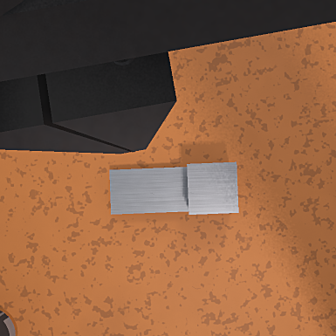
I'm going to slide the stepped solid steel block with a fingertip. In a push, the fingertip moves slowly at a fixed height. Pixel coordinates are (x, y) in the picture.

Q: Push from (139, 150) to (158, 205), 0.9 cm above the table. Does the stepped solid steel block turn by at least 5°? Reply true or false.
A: true
